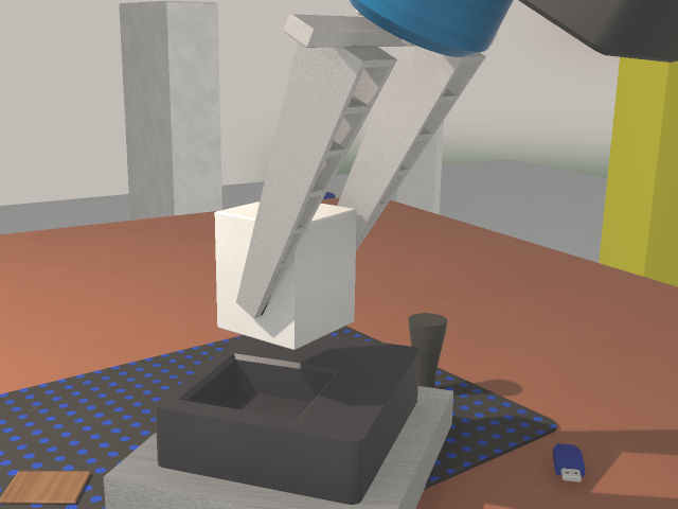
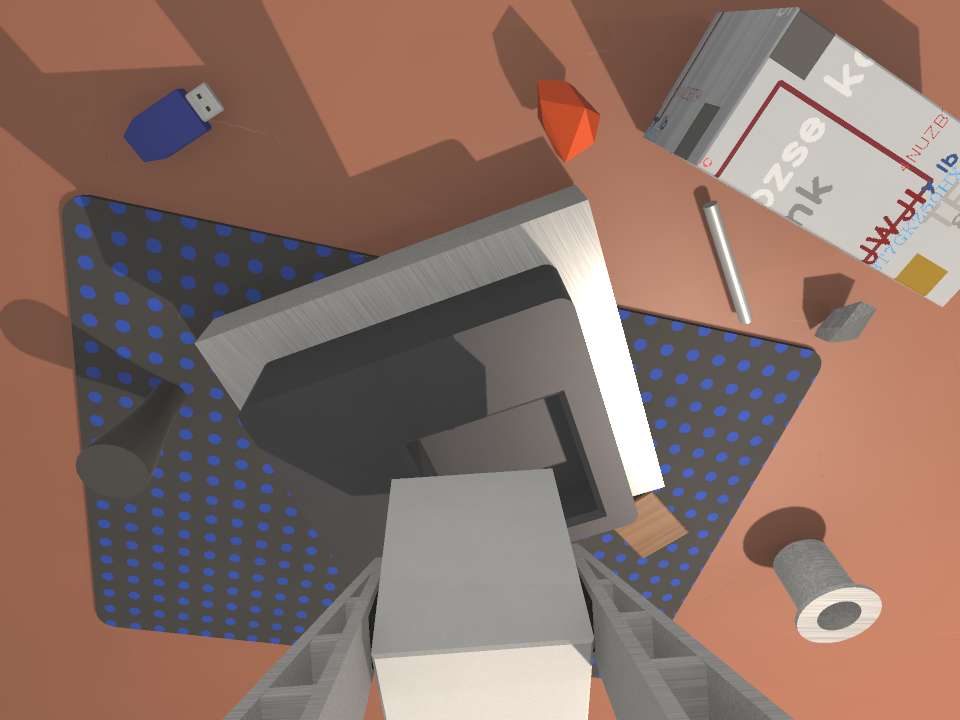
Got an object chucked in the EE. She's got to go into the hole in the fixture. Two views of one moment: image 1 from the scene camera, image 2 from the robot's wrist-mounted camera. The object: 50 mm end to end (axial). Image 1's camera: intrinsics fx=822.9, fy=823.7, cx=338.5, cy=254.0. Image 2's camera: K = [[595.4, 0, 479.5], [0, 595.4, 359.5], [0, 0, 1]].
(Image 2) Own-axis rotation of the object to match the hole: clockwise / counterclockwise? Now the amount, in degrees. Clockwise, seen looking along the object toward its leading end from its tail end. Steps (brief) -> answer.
Across its leading end, its midline runs from (402, 536) to (548, 526)
Matched to the hole, that would run from (408, 551) to (545, 510)
So it's rolled about 17° clockwise
Final answer: 17° counterclockwise

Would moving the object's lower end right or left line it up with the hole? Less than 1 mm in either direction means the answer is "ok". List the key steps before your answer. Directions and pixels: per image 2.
Leading end at (475, 531), hole at (506, 482)
Gap along the axis ≈ 24.4 mm
Pushed straight in, it lands at (472, 473)
Its miss has a component of 33.2 px left
Scale that way ≈ 3.18 px/mm
Offset = 33.2 / 3.18 = 10.4 mm
Final answer: Right

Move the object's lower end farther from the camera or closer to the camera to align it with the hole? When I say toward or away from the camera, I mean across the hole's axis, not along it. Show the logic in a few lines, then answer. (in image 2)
Image 2: leading end at (475, 531), hole at (506, 482)
Image 1: leading end at (286, 325), hole at (263, 383)
Let g be the gap along the axis, d the offset away from image 2's camera, and s the offset to the right in image 2
s ≈ -10.4 mm
In image 2 it looks 12.0 mm out along the axis: 0.65 g + 0.76 d + 0.03 s = 12.0
In image 1 it looks 24.4 mm out along the axis: 0.91 g + 0.25 d - 0.32 s = 24.4
Solving: g = 24.5 mm, d = -4.7 mm
Final answer: Farther
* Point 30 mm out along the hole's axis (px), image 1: (262, 317)
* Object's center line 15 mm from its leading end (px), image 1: (286, 292)
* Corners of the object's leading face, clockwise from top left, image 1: (219, 328), (280, 304), (352, 322), (294, 350)
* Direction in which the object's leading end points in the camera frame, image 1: [-0.02, 0.96, 0.26]
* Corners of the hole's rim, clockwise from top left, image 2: (404, 447), (559, 397), (599, 513), (461, 555)
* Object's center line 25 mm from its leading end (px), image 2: (480, 607)
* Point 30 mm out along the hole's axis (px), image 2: (516, 555)
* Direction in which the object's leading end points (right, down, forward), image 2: [-0.05, -0.48, 0.87]
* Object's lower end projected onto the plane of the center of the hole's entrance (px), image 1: (286, 377)
